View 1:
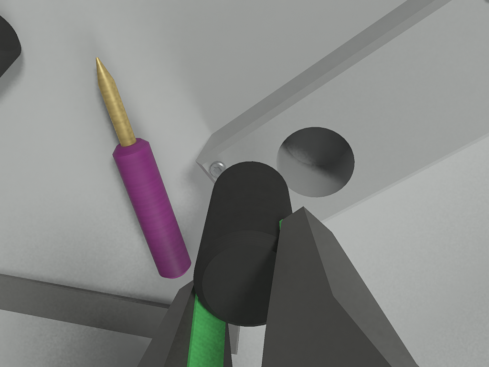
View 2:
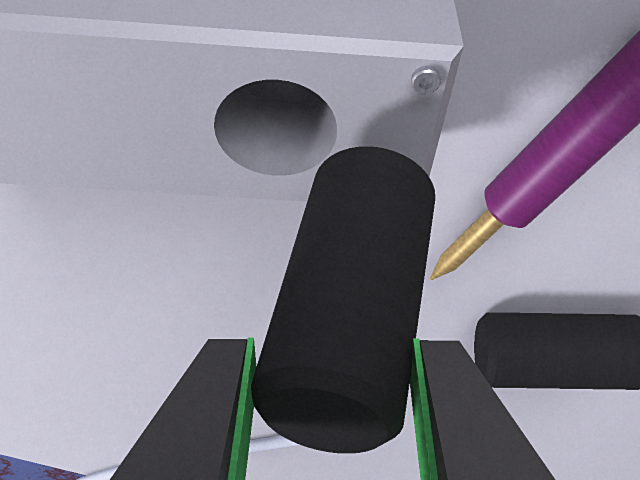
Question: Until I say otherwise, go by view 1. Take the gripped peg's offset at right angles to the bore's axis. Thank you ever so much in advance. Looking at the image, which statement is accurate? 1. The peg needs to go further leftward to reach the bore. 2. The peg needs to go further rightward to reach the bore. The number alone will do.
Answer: 2

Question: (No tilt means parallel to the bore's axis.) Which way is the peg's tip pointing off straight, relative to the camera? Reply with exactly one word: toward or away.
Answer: away

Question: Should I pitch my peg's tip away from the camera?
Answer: No.

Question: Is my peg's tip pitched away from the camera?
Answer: Yes.

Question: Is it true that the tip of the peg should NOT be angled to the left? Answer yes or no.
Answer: yes

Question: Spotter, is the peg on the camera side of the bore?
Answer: No

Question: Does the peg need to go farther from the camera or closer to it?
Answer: Closer to the camera, by 10.3 mm.
